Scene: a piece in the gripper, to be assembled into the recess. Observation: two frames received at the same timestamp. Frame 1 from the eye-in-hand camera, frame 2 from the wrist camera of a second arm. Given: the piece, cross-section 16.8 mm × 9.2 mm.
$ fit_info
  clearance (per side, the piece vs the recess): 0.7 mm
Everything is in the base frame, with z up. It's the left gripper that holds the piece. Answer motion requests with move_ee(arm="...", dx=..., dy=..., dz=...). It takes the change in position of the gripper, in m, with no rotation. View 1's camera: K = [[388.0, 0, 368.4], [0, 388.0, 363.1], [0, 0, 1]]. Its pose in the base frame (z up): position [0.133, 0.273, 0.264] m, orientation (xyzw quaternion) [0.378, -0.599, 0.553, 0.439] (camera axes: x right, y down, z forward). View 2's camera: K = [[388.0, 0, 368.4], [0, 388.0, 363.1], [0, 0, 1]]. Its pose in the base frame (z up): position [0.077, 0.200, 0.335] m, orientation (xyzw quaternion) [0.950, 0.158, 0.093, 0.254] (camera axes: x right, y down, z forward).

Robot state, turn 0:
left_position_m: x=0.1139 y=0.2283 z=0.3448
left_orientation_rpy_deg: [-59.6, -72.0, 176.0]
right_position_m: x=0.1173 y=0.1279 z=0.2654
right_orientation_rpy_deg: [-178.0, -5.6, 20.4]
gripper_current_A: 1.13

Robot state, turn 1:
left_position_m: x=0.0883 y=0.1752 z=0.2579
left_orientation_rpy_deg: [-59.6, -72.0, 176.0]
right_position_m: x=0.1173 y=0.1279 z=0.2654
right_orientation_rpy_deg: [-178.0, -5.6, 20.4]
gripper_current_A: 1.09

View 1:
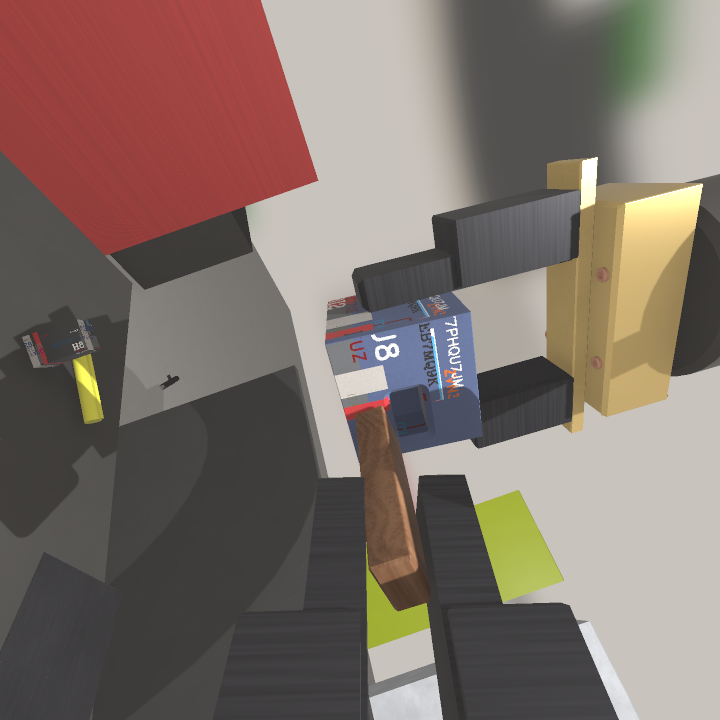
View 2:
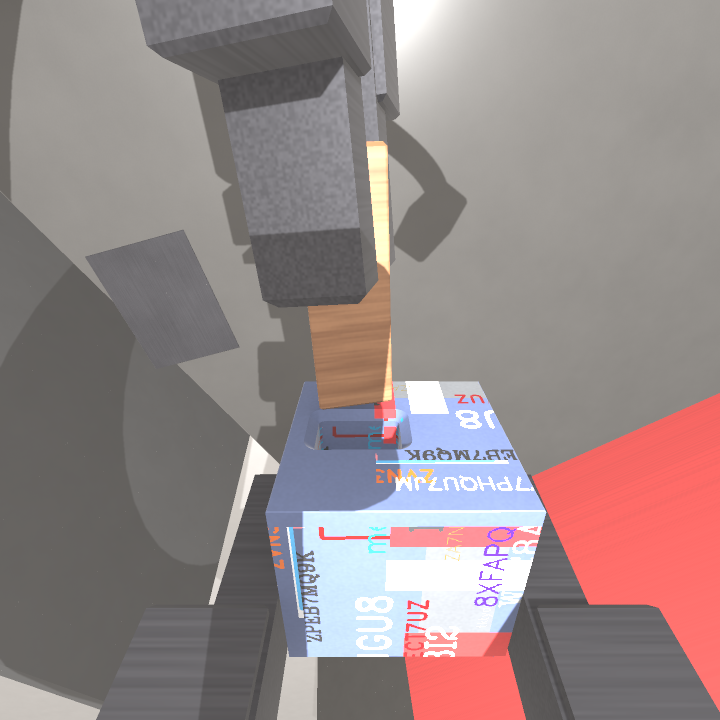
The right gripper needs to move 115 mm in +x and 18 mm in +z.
move_ee(arm="right", dx=0.1150, dy=0.0000, dz=0.0180)
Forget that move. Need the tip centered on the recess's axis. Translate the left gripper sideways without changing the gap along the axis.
move_ee(arm="left", dx=-0.0001, dy=0.0009, dz=0.0112)
